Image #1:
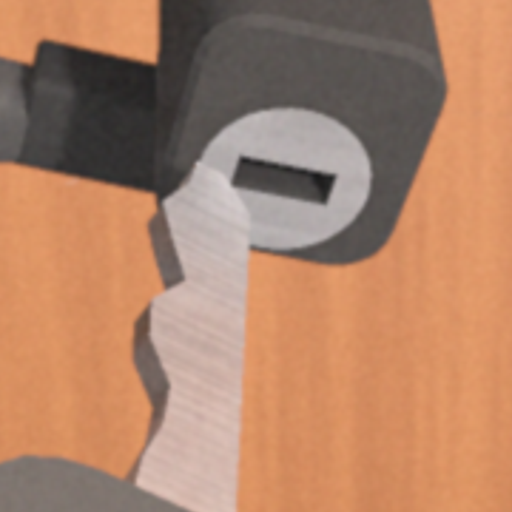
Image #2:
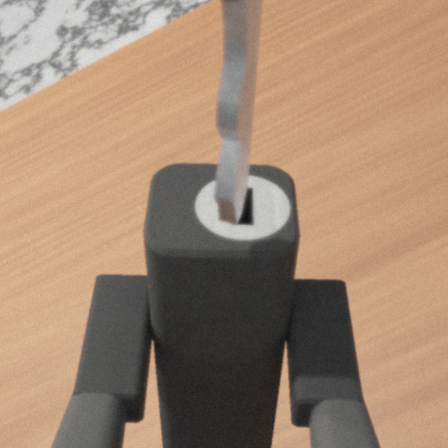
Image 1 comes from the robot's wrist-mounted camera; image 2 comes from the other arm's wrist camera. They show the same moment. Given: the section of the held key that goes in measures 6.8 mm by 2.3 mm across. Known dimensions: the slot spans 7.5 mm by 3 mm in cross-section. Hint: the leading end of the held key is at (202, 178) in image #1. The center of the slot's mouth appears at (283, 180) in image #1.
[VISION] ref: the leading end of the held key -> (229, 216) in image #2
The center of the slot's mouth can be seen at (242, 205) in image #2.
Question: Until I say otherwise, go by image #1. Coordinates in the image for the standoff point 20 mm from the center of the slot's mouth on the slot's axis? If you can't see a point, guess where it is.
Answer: (296, 361)
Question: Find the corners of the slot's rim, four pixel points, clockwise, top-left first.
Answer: (239, 154), (338, 174), (326, 205), (229, 186)
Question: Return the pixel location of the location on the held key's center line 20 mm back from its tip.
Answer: (186, 367)
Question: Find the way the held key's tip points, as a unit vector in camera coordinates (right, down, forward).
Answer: [0.07, -0.61, 0.79]
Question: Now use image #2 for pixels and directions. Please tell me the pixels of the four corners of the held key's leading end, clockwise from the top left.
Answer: (223, 208), (241, 213), (236, 225), (218, 220)
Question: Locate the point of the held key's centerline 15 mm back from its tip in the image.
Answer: (235, 122)
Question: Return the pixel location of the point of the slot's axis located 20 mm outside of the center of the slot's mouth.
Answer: (249, 79)
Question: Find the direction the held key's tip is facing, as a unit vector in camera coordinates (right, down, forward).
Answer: [-0.02, 0.70, 0.71]
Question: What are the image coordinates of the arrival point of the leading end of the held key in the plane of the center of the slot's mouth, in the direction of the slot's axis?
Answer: (229, 241)
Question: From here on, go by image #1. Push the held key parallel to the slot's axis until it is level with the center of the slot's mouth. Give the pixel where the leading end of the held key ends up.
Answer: (201, 143)
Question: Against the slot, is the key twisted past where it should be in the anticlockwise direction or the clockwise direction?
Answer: clockwise
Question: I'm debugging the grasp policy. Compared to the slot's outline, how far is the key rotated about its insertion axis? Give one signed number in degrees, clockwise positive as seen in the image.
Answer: 17°
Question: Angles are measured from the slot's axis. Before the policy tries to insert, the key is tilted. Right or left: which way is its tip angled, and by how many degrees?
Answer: Right, 3 degrees
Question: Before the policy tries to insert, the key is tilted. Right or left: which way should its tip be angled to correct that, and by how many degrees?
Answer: Left, 3 degrees
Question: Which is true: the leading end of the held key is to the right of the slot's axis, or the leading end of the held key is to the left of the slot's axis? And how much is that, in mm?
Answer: Left, 6 mm
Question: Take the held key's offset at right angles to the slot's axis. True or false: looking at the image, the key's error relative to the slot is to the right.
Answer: False
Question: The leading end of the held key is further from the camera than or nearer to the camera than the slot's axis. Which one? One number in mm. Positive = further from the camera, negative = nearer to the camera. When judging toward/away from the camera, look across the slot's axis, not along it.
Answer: -4
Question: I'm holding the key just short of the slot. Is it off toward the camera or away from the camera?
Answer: It's off toward the camera.
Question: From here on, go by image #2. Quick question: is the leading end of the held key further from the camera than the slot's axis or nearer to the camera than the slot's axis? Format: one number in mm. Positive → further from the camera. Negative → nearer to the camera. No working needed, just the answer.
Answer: -7
